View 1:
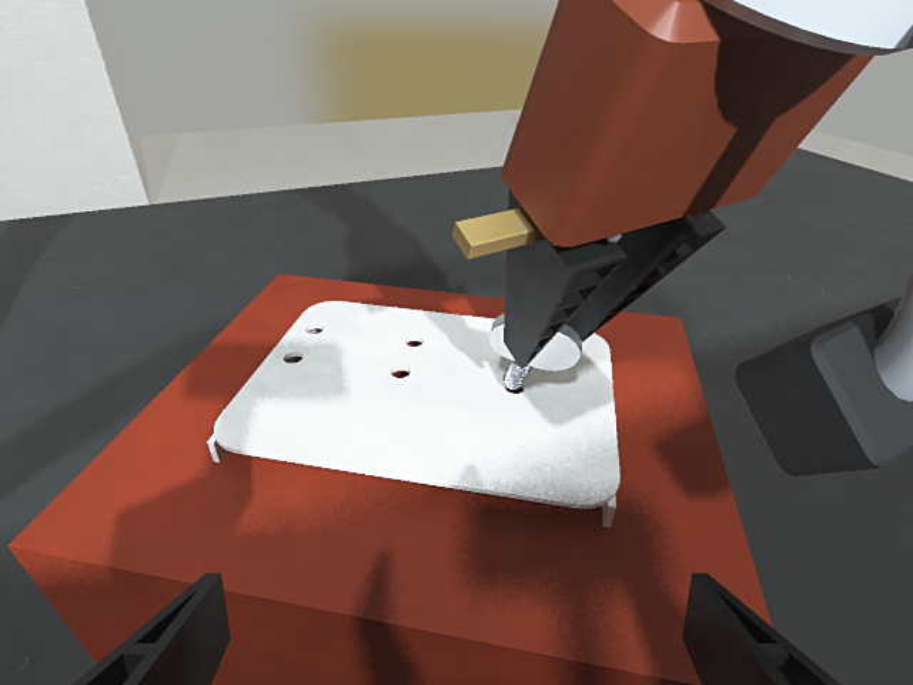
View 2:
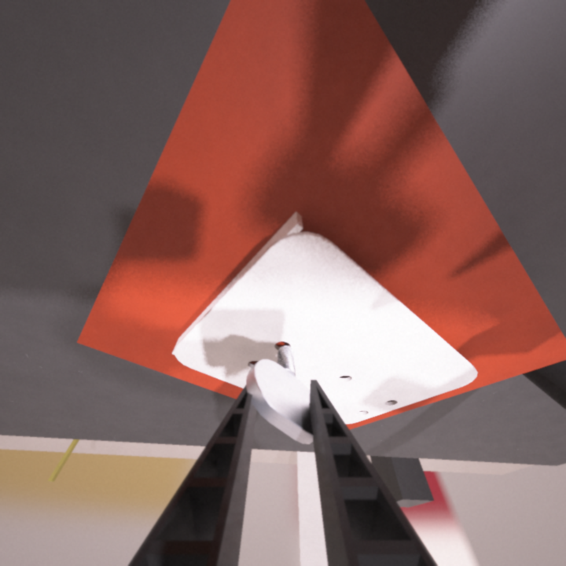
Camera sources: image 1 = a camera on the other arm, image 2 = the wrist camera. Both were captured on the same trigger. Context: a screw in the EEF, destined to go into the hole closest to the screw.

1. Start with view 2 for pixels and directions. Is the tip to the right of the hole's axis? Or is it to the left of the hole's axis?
right
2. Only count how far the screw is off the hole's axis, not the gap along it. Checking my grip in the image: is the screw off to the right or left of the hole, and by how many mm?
Right, 1.9 mm
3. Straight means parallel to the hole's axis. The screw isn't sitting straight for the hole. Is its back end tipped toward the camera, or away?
Toward
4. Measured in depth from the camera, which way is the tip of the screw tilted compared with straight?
Away from the camera
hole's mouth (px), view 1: (514, 387)
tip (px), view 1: (511, 381)
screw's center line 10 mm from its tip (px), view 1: (517, 371)
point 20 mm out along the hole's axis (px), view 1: (518, 354)
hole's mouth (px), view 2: (282, 346)
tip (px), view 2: (285, 352)
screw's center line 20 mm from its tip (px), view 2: (286, 375)
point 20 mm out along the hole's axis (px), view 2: (282, 377)
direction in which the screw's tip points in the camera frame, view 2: [0.00, -0.27, 0.96]
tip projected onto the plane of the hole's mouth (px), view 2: (285, 346)
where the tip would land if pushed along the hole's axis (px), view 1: (511, 387)
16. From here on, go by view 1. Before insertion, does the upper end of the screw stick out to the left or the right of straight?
right
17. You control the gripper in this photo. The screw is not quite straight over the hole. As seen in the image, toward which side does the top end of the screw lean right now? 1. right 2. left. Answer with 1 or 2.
1
